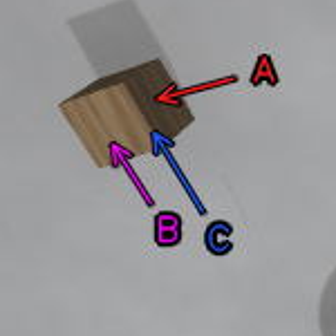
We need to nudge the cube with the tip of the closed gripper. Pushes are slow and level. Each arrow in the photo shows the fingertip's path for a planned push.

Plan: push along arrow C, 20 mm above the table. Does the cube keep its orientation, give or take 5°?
No
